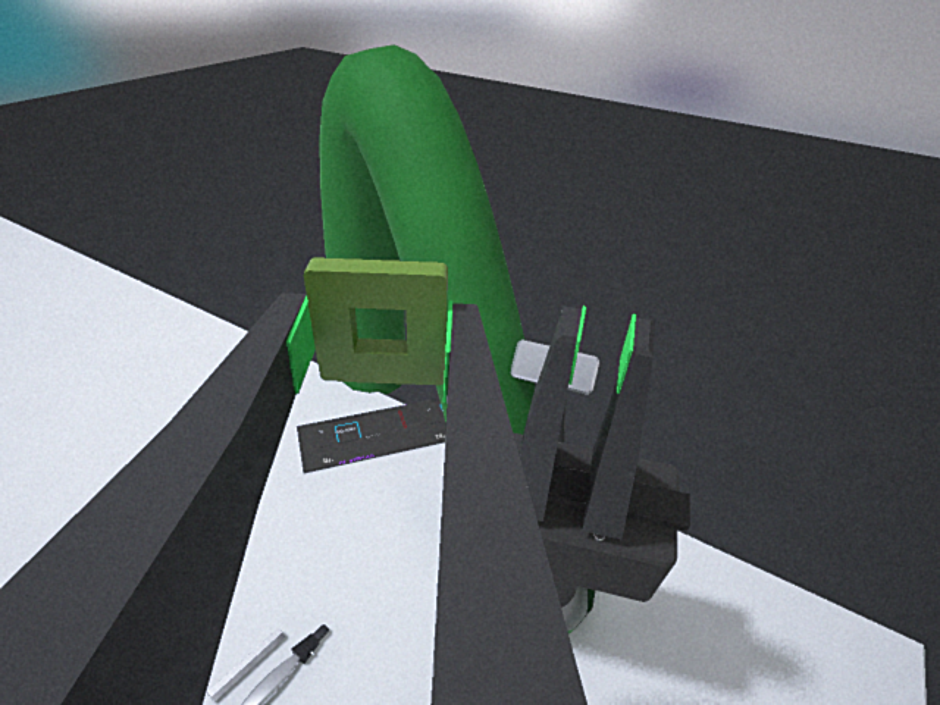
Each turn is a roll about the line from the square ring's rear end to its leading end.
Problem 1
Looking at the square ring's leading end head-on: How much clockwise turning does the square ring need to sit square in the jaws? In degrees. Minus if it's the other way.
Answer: -2
